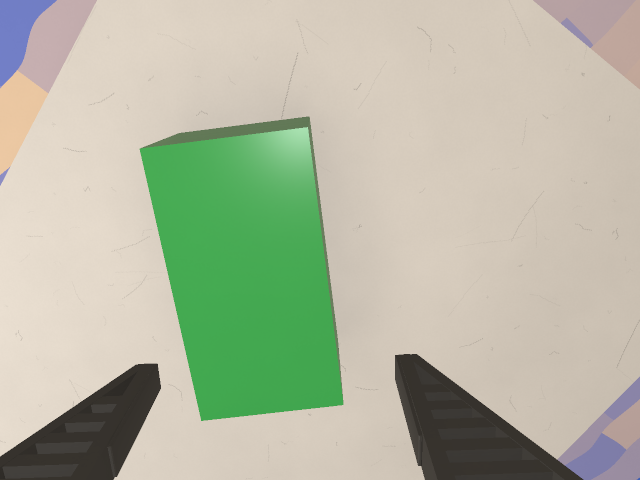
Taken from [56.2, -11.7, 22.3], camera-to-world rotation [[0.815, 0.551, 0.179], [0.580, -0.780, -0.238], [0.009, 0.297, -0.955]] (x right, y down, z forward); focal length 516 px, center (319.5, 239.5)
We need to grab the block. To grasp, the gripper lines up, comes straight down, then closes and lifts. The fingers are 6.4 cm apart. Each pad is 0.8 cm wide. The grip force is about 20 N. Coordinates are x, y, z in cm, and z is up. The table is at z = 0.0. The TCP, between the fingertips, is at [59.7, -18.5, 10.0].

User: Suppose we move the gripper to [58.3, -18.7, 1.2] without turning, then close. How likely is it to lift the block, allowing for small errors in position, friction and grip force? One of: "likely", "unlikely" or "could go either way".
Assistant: likely

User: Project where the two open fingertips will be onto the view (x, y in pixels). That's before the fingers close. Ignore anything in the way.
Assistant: [187, 252] and [335, 246]

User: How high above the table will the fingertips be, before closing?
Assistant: 1.2 cm

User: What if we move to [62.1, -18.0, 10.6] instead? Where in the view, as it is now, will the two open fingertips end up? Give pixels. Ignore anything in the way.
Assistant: [239, 419] and [480, 410]

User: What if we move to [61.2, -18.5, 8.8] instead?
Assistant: [213, 379] and [428, 371]
